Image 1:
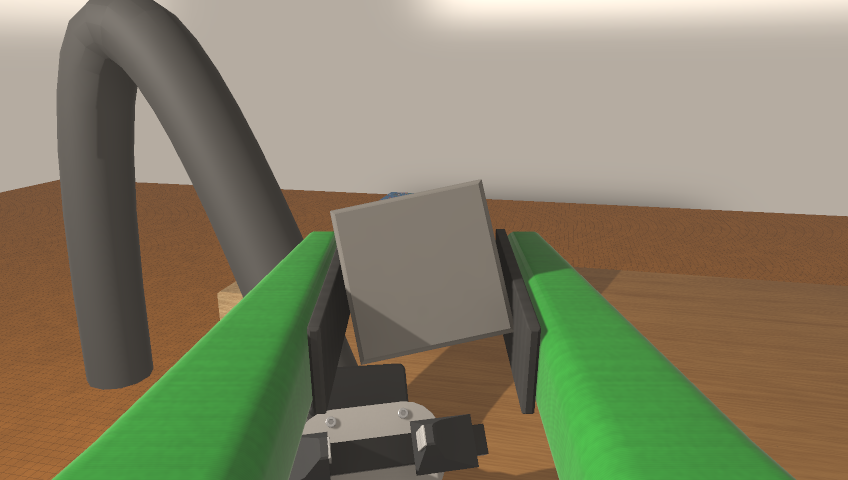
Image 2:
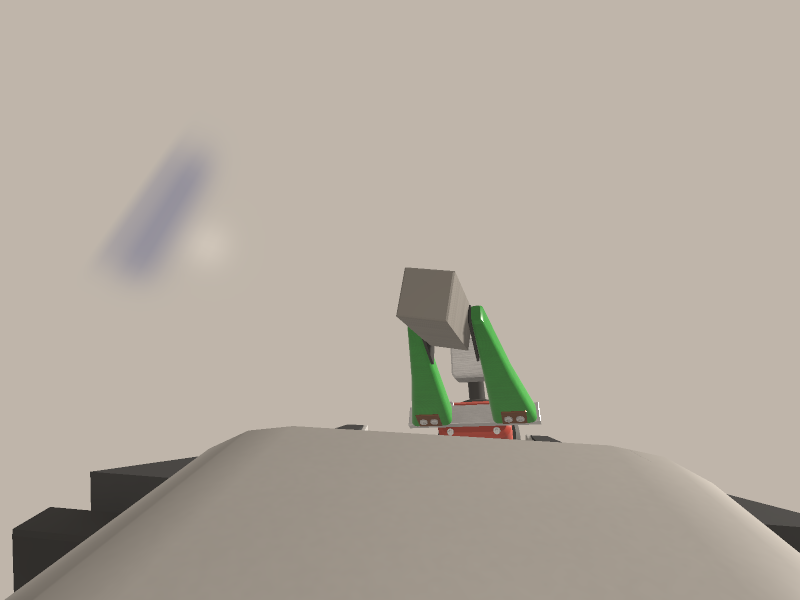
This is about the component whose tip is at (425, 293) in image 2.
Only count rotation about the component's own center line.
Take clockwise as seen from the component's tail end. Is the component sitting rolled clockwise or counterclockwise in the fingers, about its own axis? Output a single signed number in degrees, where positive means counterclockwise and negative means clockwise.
12
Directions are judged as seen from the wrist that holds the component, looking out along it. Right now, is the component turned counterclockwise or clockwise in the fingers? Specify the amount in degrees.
12° counterclockwise
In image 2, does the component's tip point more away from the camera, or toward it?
Toward
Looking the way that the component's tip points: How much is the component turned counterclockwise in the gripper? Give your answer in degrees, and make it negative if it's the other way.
12
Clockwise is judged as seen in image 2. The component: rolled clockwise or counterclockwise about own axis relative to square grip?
Clockwise
